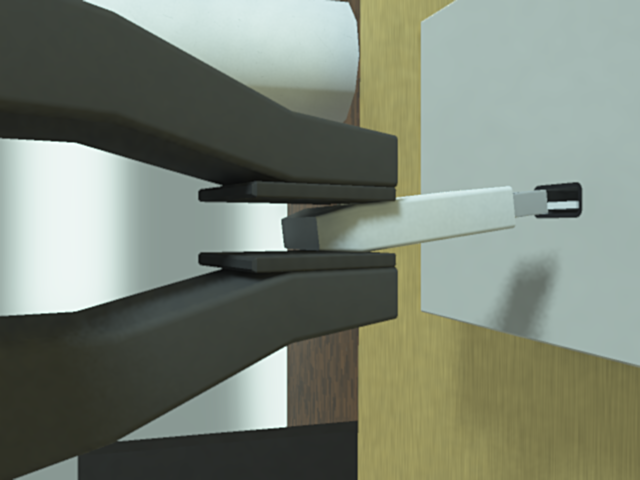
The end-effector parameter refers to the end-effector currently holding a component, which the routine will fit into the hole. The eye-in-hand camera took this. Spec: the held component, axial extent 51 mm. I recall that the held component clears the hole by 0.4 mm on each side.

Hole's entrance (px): [556, 201]
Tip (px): [524, 202]
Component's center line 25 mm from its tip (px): [426, 216]
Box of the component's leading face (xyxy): [501, 189, 548, 214]
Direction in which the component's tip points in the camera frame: [0.87, -0.12, 0.47]
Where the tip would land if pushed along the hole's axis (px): [566, 203]
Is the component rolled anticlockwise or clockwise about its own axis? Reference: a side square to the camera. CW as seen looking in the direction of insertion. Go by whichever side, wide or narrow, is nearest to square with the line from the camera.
Clockwise
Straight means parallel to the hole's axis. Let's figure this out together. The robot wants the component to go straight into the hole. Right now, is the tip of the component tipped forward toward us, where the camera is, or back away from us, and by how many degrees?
Back away from us, 9 degrees.
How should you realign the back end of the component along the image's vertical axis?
Tilt it up
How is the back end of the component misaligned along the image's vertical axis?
Tilted down
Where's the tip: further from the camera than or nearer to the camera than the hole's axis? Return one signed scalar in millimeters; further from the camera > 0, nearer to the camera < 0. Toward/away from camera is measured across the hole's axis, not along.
-3
